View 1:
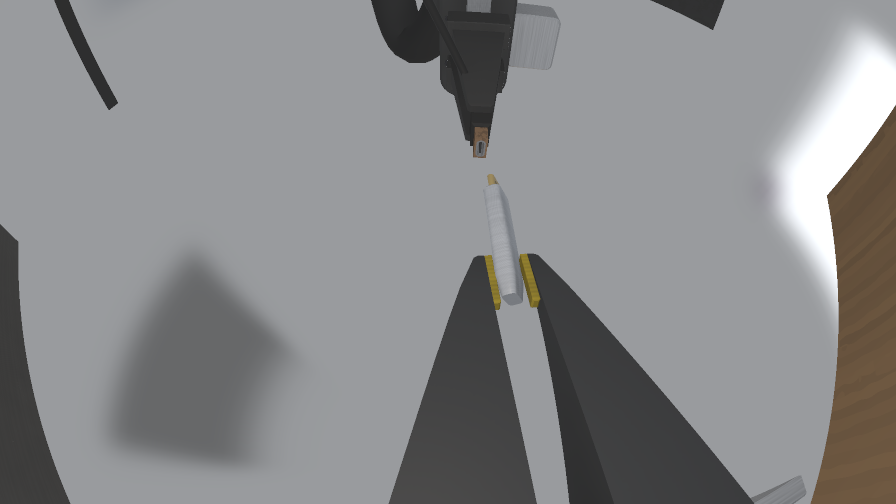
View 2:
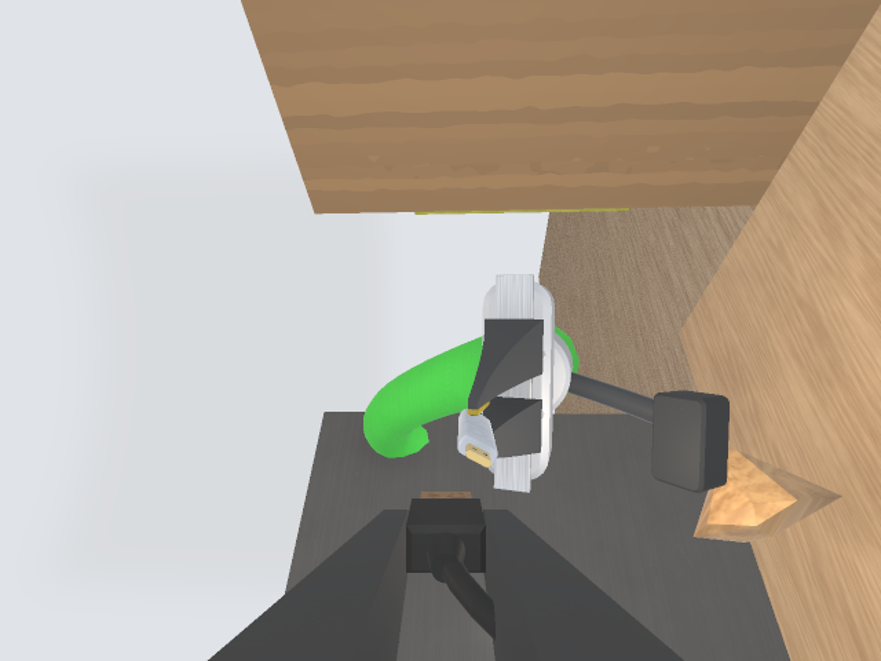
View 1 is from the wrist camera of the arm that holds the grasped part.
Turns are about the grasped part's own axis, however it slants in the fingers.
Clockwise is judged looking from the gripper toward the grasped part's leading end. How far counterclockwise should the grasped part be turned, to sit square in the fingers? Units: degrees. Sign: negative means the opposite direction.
-27
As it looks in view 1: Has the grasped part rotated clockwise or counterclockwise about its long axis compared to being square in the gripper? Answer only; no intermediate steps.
Counterclockwise
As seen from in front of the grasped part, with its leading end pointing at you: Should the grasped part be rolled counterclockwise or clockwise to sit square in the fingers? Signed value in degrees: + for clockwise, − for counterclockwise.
-27
